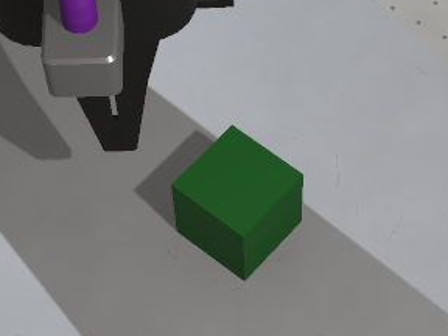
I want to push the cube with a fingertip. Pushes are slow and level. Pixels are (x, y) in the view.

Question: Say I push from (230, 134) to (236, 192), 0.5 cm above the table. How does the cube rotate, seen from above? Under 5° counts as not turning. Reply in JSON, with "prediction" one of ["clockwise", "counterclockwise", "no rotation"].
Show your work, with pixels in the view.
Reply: In the view, it goes mostly down.
The center of mass is at (238, 203). Projected to the push's height, it's at (239, 222).
The push's line passes through the center of mass.
Pushing down, through the center of mass, slides it with almost no turn.
Answer: {"prediction": "no rotation"}
